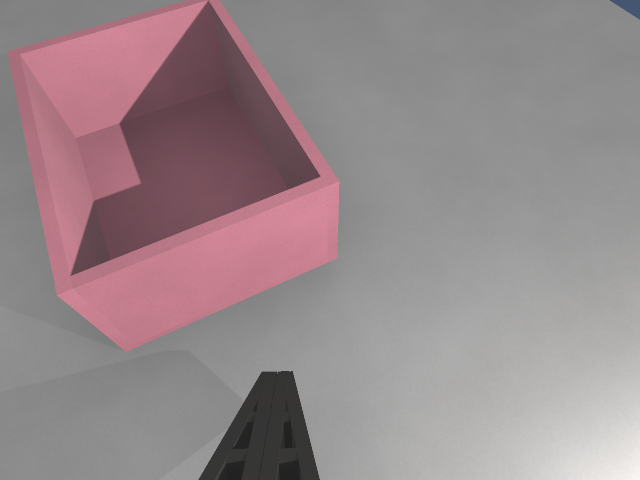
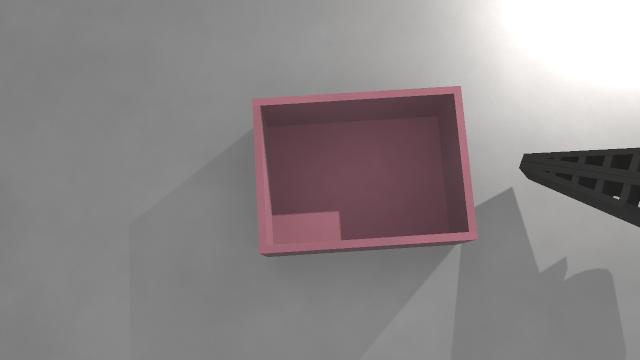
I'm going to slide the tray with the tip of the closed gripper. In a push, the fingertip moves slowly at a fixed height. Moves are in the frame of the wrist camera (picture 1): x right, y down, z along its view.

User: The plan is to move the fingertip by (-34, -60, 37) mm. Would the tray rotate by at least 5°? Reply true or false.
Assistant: false

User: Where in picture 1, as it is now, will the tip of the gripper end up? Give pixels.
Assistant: (194, 199)
